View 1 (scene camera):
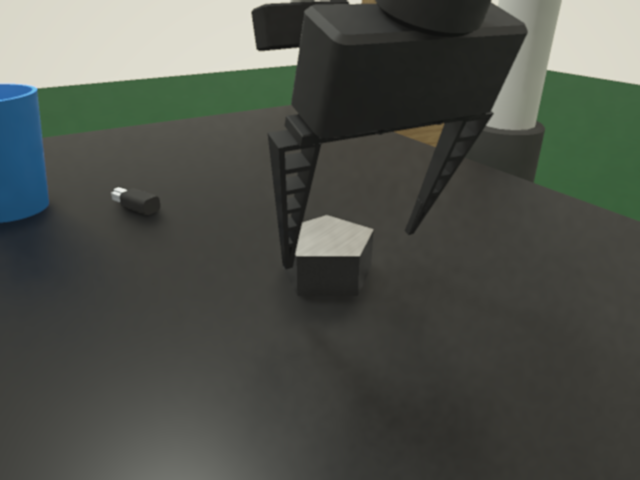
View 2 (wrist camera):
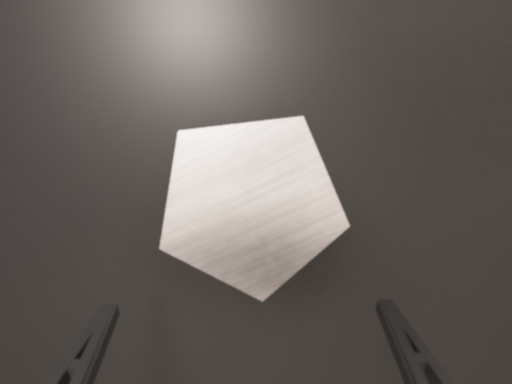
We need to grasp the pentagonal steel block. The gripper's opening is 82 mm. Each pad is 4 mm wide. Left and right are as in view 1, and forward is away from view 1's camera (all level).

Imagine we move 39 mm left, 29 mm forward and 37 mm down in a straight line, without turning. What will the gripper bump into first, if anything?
The pentagonal steel block
